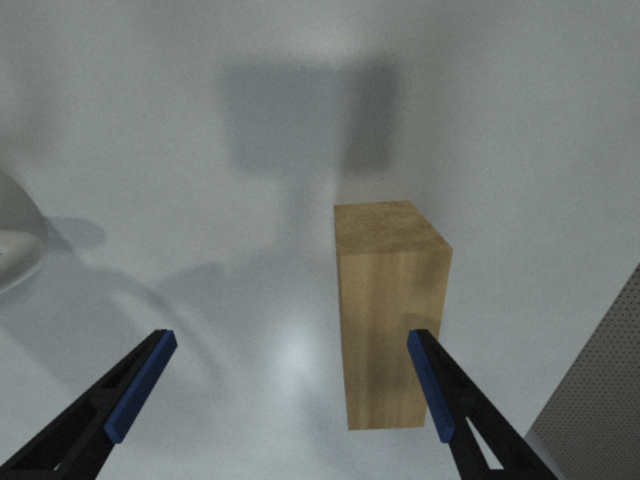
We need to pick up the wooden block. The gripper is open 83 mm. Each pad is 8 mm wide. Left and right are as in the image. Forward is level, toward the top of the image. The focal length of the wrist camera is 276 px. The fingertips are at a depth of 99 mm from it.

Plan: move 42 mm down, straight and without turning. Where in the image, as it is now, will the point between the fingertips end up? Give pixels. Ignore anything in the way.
(299, 271)

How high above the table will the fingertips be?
20 mm

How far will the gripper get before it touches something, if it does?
About 10 mm

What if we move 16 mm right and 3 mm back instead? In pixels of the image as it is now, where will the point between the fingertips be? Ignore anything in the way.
(335, 342)

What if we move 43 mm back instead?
(296, 410)

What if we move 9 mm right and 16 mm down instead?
(317, 306)

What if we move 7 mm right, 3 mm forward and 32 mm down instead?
(313, 278)
